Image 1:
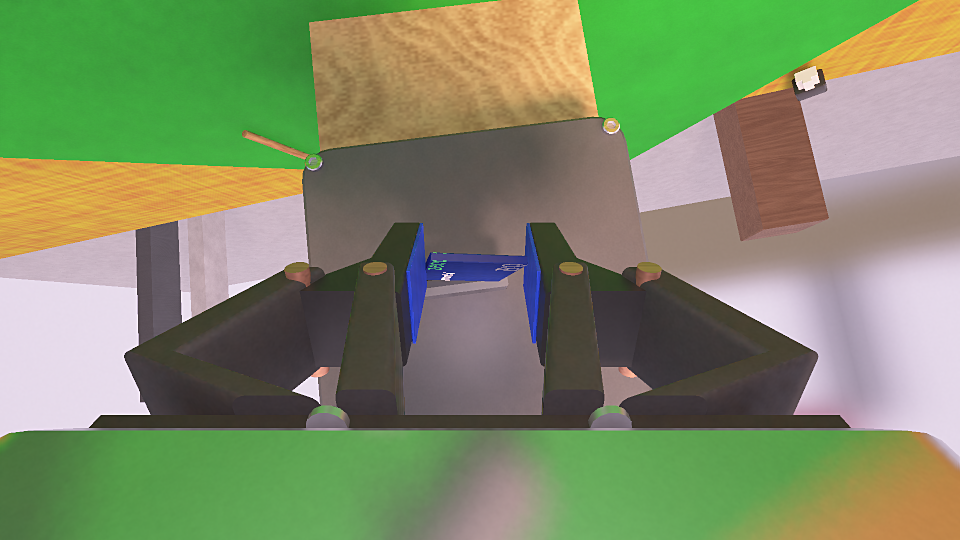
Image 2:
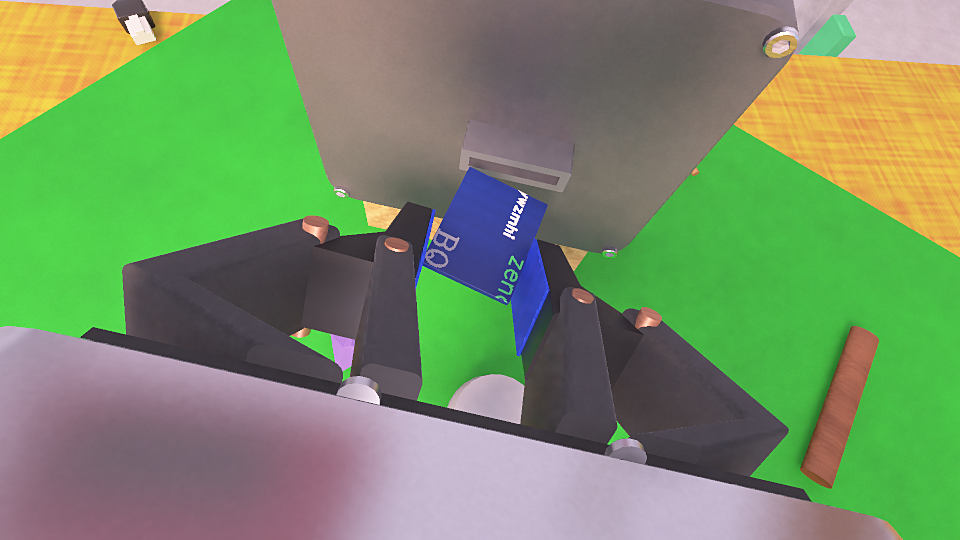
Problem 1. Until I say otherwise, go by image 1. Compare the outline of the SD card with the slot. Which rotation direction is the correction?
Counterclockwise
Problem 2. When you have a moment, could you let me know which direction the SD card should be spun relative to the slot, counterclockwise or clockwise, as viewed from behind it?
Counterclockwise
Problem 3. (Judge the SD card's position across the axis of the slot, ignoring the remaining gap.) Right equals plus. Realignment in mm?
-0.8 mm
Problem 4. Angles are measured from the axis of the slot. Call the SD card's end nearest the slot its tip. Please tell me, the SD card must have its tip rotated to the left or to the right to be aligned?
To the right.
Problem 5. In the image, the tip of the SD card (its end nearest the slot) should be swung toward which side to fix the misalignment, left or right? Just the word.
right
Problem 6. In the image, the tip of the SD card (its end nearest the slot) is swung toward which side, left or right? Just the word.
left
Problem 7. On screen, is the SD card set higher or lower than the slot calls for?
lower
